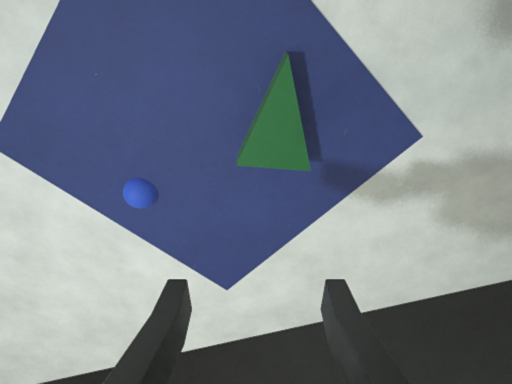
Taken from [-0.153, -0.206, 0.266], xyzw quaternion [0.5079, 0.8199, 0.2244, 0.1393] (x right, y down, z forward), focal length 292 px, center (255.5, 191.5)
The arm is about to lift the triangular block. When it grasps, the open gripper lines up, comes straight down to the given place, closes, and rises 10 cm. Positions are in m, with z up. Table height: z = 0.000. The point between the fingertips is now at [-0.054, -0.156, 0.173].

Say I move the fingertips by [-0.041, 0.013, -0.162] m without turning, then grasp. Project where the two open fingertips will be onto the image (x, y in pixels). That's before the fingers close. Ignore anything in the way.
[255, 124] and [325, 124]

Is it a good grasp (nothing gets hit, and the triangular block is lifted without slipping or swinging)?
No
